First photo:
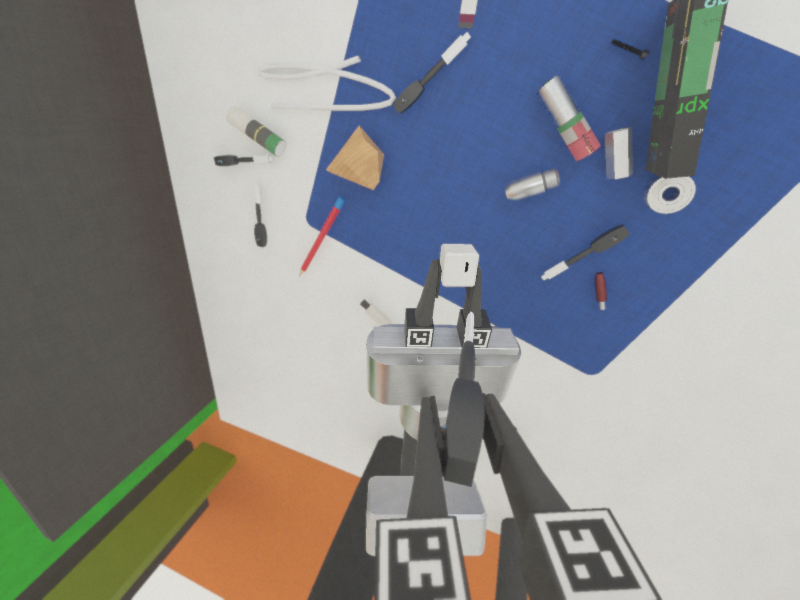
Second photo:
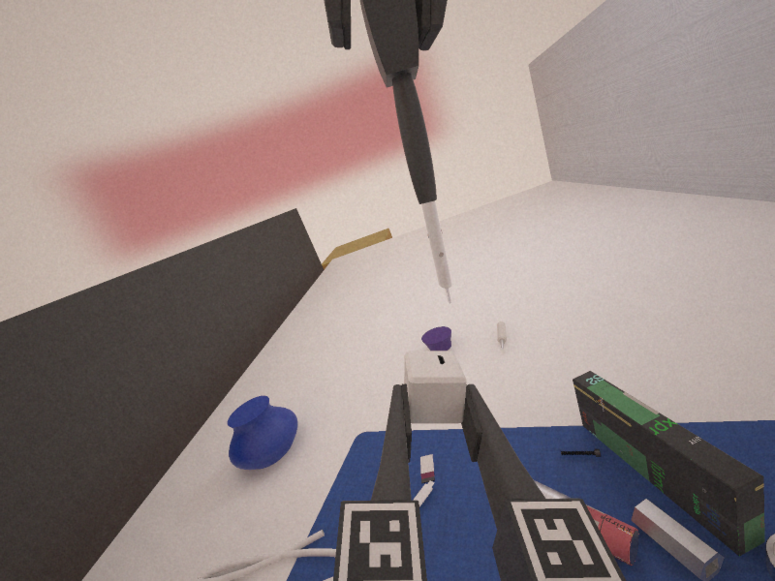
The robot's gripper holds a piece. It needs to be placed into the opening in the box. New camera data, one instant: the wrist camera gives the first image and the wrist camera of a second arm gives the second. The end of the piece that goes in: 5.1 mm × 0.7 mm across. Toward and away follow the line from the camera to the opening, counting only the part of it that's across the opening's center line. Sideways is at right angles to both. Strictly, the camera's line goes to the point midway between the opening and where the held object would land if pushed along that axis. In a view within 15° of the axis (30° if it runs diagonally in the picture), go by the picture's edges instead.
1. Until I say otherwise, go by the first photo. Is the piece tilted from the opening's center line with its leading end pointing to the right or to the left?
Right
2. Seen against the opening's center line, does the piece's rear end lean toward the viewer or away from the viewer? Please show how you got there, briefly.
Leading end at [470, 315]
50 mm back along its center line: [466, 380]
If it were straight, that would be at [501, 386]
The difference has a component of 15.5 px toward the viewer
At about 2.17 px/mm, that's 15.5 / 2.17 = 7.1 mm
Its rear end leans asin(7.1 / 50) = 8° that way, so its leading end points away from the viewer
Answer: Toward
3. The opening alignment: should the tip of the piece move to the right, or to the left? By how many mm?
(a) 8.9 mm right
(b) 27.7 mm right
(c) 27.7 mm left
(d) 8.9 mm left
a
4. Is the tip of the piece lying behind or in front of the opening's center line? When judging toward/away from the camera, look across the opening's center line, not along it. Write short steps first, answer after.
The first photo: leading end at [470, 315], opening at [466, 267]
The second photo: leading end at [449, 301], opening at [441, 359]
Let g be the gap along the axis, d the offset away from the first photo's camera, and s the offset to the right in the first photo
s ≈ -8.9 mm
In the first photo it looks 21.4 mm out along the axis: 0.43 g + 0.9 d + 0.05 s = 21.4
In the second photo it looks 15.8 mm out along the axis: 0.88 g - 0.36 d + 0.32 s = 15.8
Solving: g = 26.0 mm, d = 11.8 mm
Answer: Behind
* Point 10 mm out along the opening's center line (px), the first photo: [470, 274]
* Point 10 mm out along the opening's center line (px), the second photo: [442, 332]
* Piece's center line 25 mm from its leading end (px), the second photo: [429, 210]
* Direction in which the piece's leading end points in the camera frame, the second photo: [0.25, 0.93, 0.26]
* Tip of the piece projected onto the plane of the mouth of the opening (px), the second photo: [444, 384]
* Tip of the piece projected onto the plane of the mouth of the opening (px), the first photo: [460, 291]
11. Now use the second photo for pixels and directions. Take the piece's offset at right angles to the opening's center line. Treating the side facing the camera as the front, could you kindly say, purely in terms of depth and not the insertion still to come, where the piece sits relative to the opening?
In front of it
